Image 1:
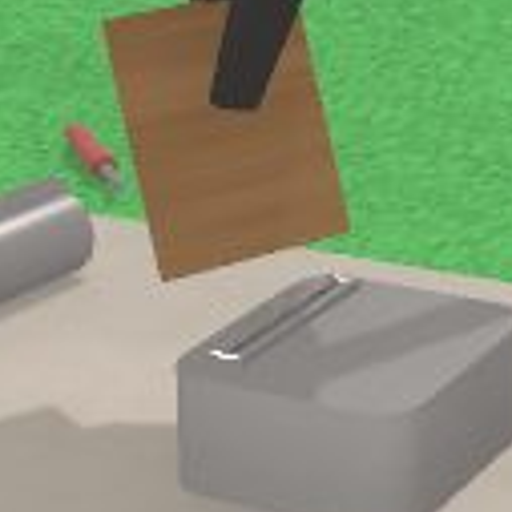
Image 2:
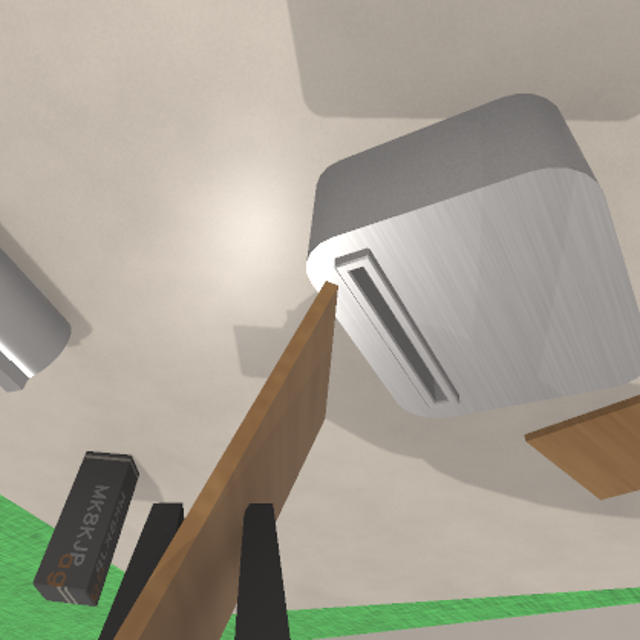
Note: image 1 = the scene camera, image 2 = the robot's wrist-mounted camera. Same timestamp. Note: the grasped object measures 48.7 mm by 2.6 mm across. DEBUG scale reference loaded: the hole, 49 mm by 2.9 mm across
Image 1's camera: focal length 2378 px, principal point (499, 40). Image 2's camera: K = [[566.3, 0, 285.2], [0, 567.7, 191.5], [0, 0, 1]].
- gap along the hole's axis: 0.78 cm
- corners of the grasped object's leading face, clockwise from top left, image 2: (326, 280), (338, 284), (325, 417), (315, 413)
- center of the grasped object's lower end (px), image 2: (325, 357)
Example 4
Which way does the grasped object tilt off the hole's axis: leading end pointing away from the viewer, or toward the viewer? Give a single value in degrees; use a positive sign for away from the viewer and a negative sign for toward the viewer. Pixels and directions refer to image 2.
-1
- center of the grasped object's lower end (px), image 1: (258, 256)
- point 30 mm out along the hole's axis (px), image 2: (410, 476)
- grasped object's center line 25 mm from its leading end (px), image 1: (234, 150)
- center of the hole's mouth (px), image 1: (288, 313)
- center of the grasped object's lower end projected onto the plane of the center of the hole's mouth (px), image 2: (328, 328)
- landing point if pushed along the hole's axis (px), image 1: (259, 288)
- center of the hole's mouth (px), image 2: (402, 342)
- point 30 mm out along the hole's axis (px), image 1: (285, 186)
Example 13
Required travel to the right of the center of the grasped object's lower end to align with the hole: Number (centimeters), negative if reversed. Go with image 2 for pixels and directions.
1.67
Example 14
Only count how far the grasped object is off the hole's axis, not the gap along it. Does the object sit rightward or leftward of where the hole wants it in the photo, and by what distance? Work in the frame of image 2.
Leftward, 16.7 mm
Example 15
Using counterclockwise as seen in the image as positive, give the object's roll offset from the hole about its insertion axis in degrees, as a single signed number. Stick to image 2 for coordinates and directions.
-31
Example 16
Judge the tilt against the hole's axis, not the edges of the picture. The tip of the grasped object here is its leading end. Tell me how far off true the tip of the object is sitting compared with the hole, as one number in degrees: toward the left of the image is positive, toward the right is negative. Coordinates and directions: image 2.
-20°
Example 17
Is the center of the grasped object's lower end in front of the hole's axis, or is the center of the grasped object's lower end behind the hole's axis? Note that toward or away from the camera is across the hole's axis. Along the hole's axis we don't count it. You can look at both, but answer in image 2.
in front
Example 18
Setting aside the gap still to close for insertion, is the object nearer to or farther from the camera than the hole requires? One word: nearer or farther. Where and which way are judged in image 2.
nearer
